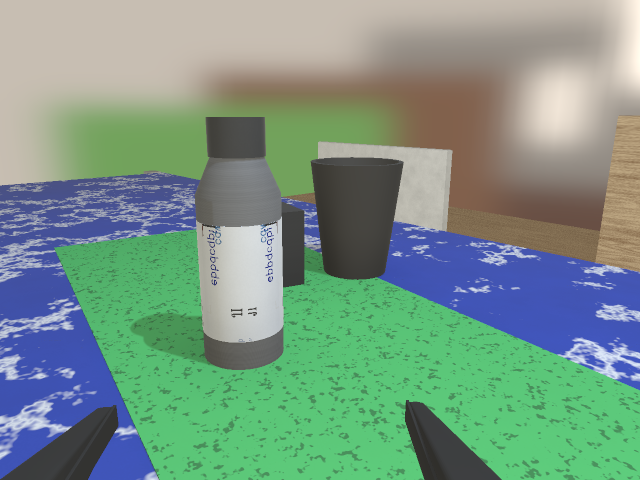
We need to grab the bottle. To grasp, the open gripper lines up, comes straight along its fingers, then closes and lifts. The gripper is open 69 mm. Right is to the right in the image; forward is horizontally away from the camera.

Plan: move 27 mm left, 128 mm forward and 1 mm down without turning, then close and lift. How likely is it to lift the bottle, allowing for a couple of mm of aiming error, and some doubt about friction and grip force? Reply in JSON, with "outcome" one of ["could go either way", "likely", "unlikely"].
{"outcome": "could go either way"}

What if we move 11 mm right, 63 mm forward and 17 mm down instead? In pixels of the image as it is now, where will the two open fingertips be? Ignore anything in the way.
(219, 353) and (403, 351)

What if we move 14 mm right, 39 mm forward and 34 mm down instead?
(217, 432) and (422, 428)
